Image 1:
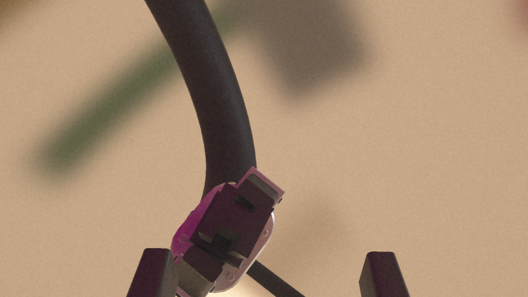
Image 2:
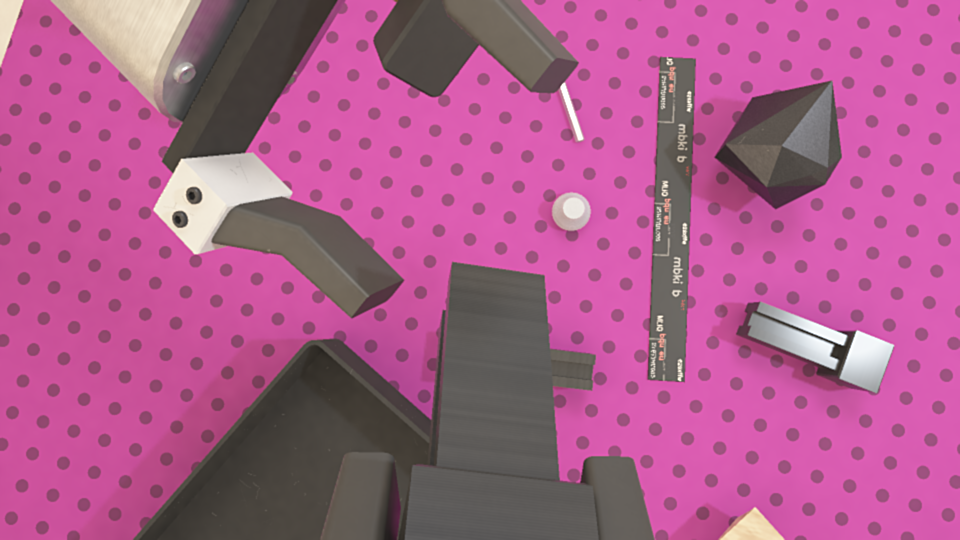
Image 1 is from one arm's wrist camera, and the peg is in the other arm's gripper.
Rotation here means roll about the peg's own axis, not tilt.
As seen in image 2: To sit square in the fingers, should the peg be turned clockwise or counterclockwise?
counterclockwise
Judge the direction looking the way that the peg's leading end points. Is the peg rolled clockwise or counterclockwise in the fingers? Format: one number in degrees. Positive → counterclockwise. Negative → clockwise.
-10
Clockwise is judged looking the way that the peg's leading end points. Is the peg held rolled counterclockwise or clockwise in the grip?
clockwise
